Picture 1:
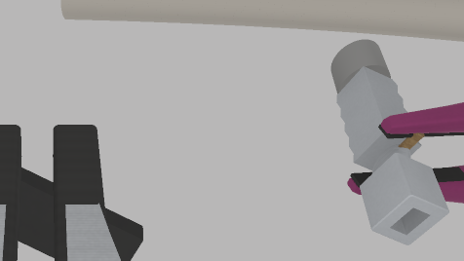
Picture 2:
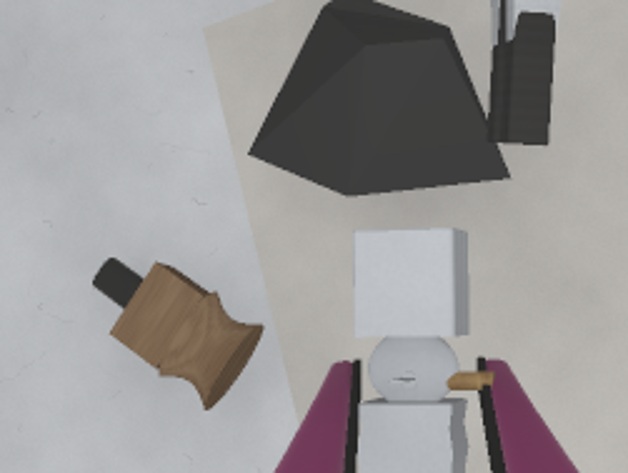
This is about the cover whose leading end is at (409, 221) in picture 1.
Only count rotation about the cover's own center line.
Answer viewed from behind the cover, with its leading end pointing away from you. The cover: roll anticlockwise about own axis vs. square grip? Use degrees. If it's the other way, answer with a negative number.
15

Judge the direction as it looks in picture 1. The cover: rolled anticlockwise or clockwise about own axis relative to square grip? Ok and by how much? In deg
Clockwise, 15°

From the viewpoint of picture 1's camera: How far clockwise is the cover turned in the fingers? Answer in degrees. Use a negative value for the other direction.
15
